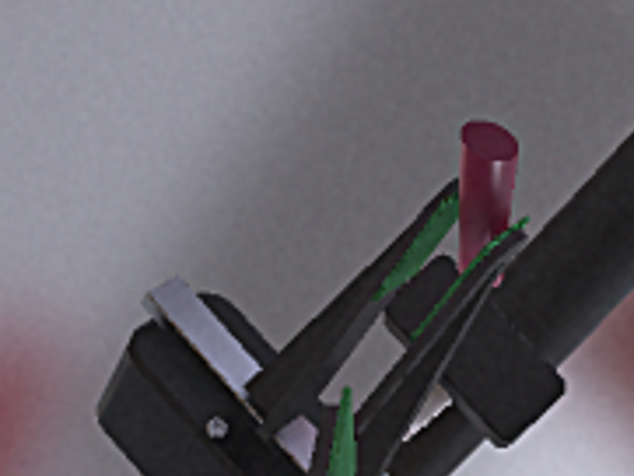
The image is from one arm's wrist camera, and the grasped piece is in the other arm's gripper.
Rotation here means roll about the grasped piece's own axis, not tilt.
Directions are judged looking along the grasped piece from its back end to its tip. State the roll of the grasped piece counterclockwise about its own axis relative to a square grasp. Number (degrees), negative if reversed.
-22.0
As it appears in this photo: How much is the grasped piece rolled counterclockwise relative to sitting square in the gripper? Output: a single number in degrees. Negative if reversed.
22.0
